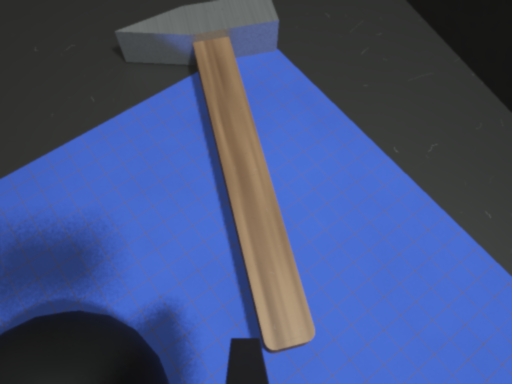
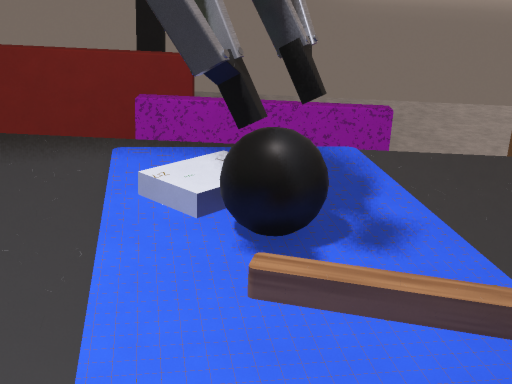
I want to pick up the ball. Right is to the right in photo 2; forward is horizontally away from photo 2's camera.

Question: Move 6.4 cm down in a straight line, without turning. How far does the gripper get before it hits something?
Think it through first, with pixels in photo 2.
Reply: Path of the gripper's tip: (286, 109) to (280, 207)
Height above the table: 9.1 cm to 2.7 cm
After 2.2 cm, a finger hits the ball at (300, 136).
Answer: About 2.2 cm
